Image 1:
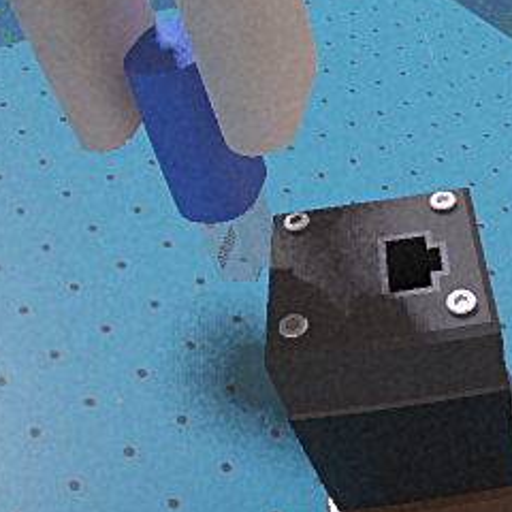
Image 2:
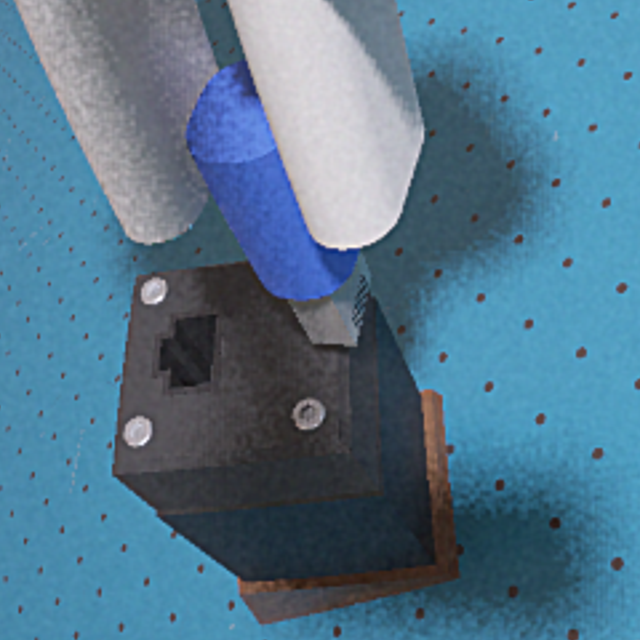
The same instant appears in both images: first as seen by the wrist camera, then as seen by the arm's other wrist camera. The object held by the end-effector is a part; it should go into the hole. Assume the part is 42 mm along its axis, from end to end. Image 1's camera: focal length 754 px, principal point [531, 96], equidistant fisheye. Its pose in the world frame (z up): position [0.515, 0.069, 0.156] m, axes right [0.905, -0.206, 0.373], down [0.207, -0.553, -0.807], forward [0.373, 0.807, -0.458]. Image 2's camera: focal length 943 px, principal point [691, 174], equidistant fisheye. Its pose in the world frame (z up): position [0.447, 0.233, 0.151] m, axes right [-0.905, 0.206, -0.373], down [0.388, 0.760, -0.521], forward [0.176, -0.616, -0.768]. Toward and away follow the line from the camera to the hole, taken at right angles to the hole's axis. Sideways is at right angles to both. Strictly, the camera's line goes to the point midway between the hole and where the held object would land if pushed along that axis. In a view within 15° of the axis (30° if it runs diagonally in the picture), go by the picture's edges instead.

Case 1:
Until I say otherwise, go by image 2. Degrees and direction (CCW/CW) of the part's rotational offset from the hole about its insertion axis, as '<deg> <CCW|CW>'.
12.0 CW

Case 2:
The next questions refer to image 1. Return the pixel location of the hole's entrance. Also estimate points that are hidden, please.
[407, 263]

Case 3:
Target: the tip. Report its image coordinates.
[248, 256]

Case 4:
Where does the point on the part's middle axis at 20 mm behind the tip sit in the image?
[214, 165]

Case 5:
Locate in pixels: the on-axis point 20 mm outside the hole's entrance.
[390, 175]

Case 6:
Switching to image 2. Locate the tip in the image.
[342, 309]

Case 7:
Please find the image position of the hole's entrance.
[193, 351]

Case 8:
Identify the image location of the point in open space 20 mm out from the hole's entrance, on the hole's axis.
[138, 278]

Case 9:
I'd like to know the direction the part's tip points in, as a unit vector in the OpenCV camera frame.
[-0.03, 0.63, 0.77]

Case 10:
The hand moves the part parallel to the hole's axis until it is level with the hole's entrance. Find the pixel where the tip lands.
[354, 332]

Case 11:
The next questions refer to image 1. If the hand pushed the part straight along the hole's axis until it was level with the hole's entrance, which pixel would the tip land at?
[258, 282]
